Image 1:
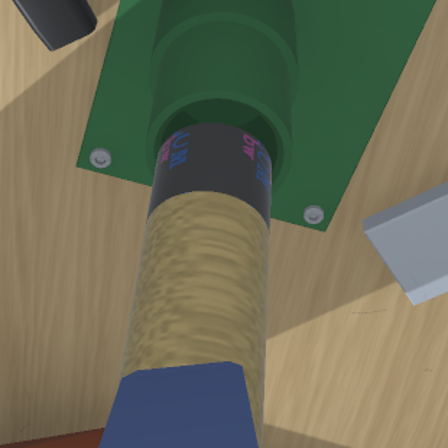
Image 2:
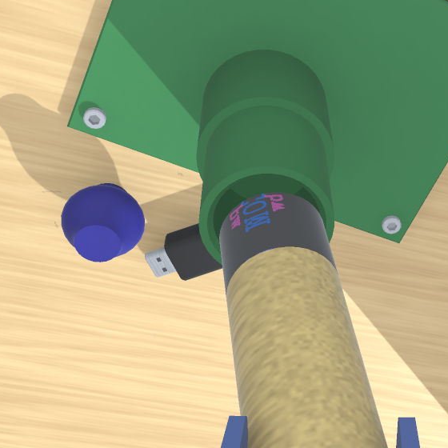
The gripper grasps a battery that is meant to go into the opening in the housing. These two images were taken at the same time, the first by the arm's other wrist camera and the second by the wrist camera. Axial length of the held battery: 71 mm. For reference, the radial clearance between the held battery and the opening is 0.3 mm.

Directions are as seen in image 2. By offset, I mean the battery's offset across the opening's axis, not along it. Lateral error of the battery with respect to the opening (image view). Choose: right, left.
Right

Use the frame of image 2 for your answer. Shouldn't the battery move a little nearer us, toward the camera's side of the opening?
Yes

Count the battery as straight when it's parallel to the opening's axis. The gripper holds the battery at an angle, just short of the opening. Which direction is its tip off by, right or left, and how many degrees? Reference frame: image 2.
Left, 6 degrees

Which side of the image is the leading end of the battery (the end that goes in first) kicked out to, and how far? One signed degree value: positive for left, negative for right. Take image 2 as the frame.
6°

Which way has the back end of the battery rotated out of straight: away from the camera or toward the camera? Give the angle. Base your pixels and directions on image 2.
Away from the camera, 2°

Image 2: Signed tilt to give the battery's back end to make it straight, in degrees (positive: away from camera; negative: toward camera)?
-2°

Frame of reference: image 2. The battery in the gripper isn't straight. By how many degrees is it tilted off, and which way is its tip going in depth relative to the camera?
2°, tip toward the camera
